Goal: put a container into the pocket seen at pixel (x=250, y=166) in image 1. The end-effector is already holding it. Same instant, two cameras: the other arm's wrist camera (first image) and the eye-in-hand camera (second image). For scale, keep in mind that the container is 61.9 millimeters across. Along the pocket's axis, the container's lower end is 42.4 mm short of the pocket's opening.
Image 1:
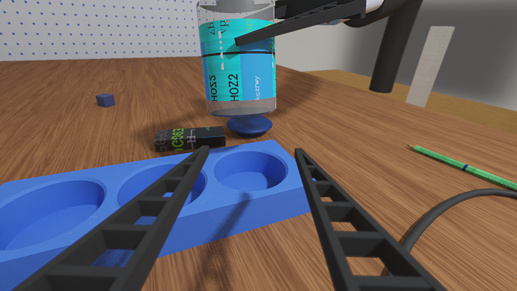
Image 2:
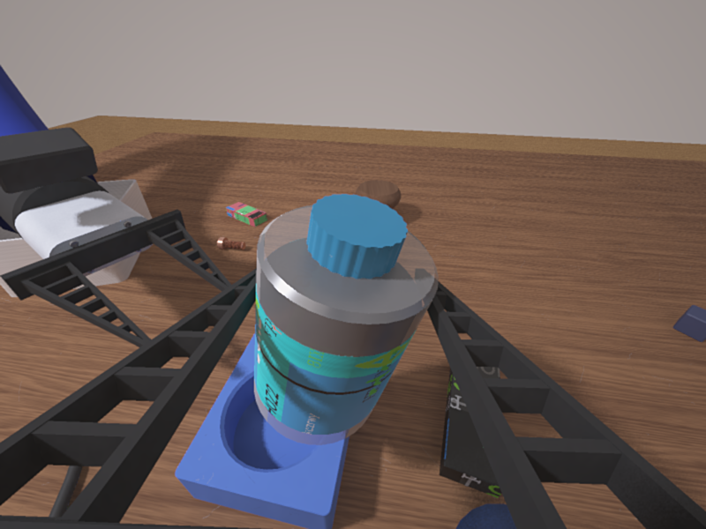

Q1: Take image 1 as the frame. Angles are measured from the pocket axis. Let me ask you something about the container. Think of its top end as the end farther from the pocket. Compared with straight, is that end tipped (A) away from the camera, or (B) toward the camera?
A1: A
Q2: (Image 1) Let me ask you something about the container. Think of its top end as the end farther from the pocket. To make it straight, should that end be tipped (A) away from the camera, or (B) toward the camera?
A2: B
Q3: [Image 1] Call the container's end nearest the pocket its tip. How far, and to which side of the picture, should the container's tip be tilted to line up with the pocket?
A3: 4° to the left
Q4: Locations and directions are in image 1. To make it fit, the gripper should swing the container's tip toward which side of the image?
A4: Left
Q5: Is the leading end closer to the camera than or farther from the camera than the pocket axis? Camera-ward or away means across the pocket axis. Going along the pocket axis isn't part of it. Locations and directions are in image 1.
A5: Farther
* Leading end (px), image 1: (242,111)
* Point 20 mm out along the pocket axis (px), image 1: (250,146)
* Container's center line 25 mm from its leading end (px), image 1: (240,83)
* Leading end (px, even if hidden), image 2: (316,380)
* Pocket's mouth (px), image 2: (278,408)
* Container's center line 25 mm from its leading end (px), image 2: (324,352)
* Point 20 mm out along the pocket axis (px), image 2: (274,390)
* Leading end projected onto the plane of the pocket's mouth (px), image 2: (320,421)
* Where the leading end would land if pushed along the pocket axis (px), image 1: (242,152)
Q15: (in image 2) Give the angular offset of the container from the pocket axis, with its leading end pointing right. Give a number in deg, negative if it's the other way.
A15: -10
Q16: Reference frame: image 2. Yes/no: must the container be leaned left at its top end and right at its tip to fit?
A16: yes
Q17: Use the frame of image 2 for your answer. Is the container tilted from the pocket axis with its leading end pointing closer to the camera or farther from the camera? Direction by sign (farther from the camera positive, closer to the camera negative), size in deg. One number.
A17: 5
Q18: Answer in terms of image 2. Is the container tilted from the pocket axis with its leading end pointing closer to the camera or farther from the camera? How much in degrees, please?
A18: 5 deg farther
